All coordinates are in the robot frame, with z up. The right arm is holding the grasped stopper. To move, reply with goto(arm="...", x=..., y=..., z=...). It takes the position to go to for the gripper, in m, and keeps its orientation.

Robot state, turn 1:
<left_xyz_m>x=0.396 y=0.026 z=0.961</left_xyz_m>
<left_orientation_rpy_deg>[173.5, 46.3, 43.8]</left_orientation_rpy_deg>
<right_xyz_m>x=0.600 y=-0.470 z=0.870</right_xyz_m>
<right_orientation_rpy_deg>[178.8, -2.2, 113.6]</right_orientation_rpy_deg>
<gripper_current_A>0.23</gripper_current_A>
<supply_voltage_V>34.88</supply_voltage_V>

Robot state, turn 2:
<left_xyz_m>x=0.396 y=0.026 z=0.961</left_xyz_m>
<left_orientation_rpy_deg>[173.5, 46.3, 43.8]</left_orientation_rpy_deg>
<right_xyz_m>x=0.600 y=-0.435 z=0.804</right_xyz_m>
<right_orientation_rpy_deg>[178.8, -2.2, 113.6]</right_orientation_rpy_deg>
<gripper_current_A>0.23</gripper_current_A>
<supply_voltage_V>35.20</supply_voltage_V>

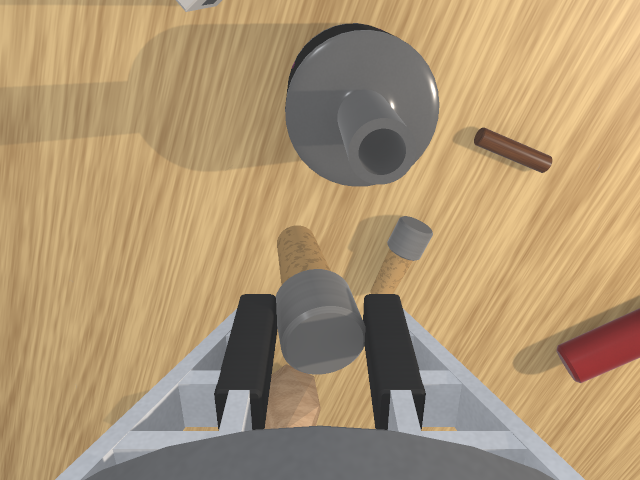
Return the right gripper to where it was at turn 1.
goto(arm="right", x=0.600, y=-0.470, z=0.870)
